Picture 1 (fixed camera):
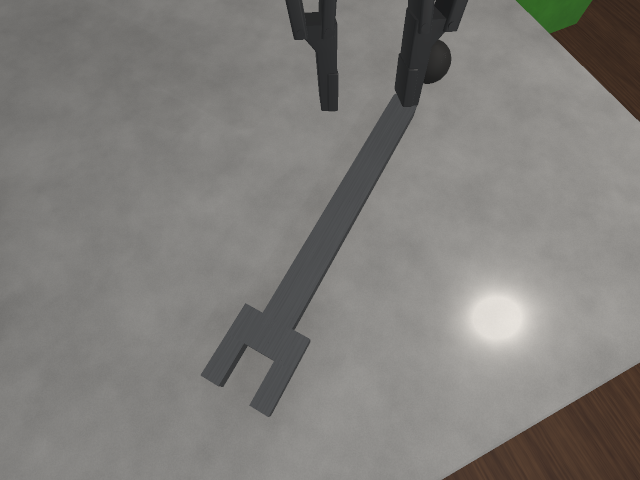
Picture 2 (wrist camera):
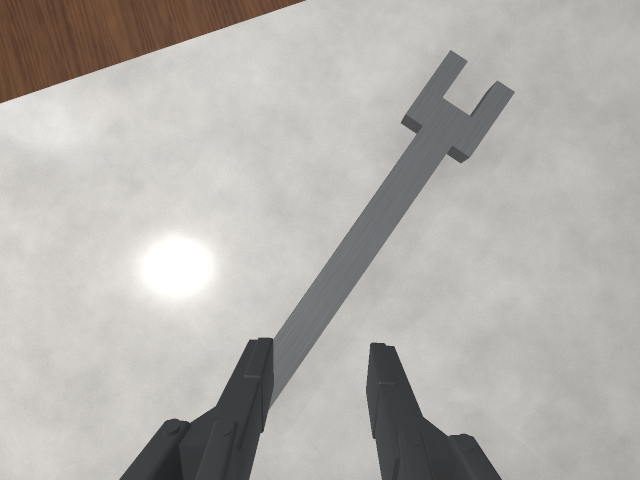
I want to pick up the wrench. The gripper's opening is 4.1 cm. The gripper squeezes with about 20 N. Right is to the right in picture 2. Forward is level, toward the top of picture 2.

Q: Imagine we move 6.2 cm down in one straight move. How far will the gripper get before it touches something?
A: About 5.6 cm

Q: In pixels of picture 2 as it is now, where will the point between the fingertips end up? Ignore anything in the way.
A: (322, 330)

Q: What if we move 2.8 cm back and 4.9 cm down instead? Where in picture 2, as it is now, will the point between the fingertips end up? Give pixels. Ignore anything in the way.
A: (321, 384)

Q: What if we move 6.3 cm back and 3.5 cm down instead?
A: (321, 461)

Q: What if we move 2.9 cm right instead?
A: (388, 365)

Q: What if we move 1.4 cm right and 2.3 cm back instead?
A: (353, 419)

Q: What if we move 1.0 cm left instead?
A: (297, 365)

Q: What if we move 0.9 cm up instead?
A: (319, 372)

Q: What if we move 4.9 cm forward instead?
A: (320, 252)
